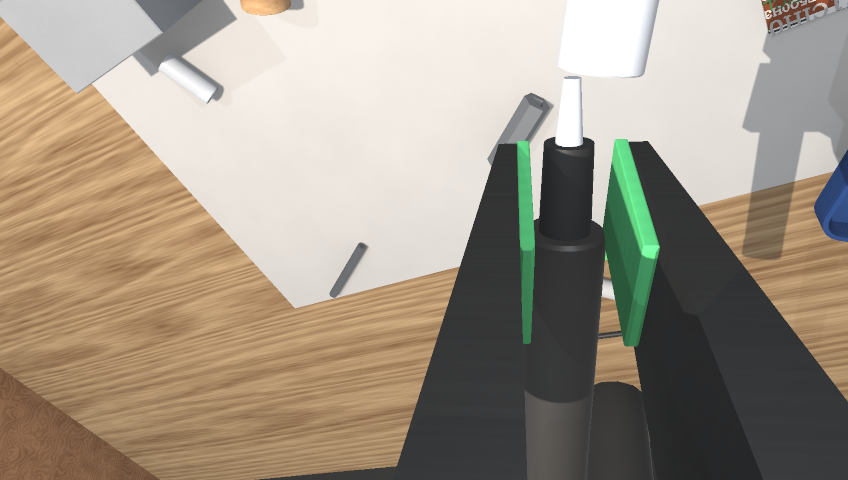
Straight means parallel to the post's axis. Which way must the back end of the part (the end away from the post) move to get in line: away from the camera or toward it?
Toward it
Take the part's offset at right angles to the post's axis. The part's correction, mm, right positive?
-3.6 mm
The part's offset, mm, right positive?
3.6 mm
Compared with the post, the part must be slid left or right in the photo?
Left
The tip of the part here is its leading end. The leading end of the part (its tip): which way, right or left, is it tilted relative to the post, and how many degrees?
Left, 5.8°
